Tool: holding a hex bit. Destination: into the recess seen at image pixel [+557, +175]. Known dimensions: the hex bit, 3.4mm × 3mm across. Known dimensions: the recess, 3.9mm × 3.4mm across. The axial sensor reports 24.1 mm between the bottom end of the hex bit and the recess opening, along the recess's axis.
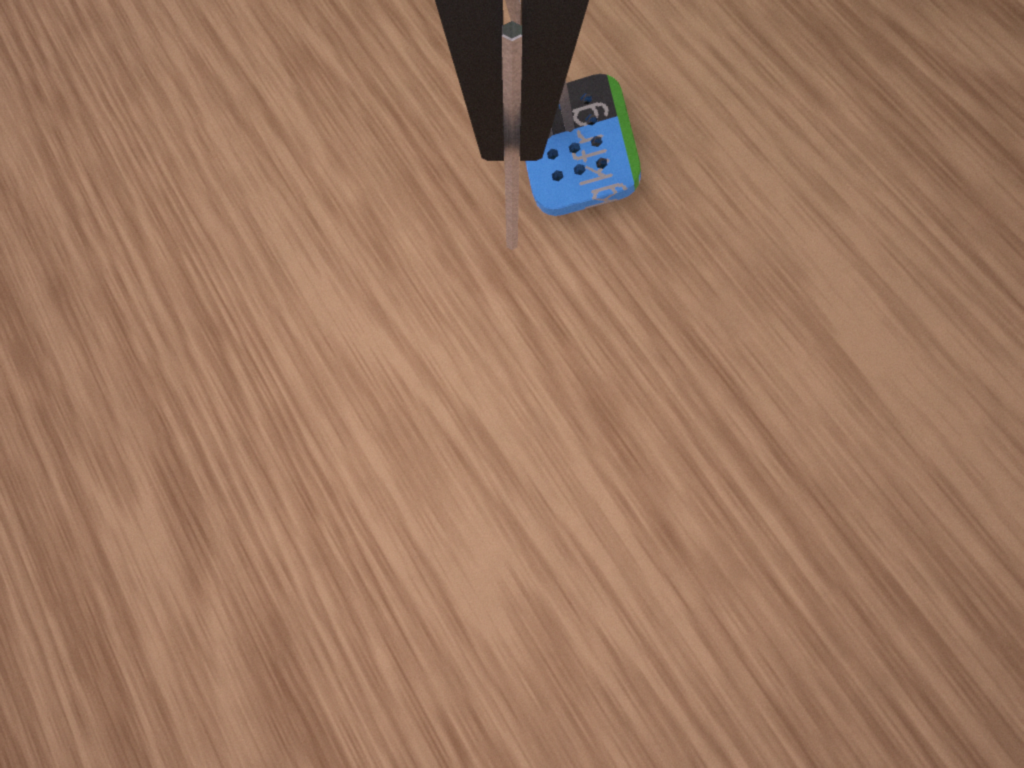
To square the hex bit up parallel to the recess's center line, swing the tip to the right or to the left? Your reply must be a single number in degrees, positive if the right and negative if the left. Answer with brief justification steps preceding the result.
Tip at (511, 244)
50 mm back along its center line: (511, 131)
If it were straight, that would be at (457, 144)
The difference has a component of 55.6 px to the right
At about 5.44 px/mm, that's 55.6 / 5.44 = 10.2 mm
Its upper end leans asin(10.2 / 50) = 12° that way, so its tip points to the left
Final answer: 12

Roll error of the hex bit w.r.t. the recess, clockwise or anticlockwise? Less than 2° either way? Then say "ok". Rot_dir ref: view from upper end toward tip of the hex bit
clockwise

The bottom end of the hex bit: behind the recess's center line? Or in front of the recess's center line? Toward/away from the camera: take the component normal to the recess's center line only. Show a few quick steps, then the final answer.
Tip at (511, 244), recess at (557, 175)
Gap along the axis ≈ 24.1 mm
Pushed straight in, it lands at (528, 274)
Its miss has a component of 79.4 px toward the viewer
Scale that way ≈ 3.06 px/mm
Offset = 79.4 / 3.06 = 25.9 mm
Final answer: in front

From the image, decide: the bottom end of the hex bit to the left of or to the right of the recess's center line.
left
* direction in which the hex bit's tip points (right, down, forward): [0.00, 0.20, 0.98]
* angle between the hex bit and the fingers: 26°
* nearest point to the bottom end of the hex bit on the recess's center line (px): (545, 132)
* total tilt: 12°
